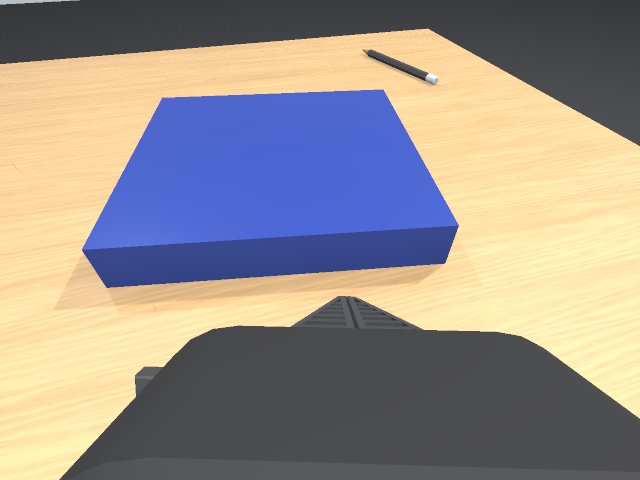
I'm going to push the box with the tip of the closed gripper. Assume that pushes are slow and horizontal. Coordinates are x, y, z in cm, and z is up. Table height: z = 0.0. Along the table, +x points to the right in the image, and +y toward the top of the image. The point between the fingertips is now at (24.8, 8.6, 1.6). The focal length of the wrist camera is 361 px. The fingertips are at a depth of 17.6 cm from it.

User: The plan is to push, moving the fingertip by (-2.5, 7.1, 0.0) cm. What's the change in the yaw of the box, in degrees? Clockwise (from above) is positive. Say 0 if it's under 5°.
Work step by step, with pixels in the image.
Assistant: The push goes from (346, 307) to (300, 213).
In the image, it goes mostly up.
The center of mass is at (277, 165).
The push's line passes through the center of mass.
Pushing up, through the center of mass, slides it with almost no turn.
Answer: 0
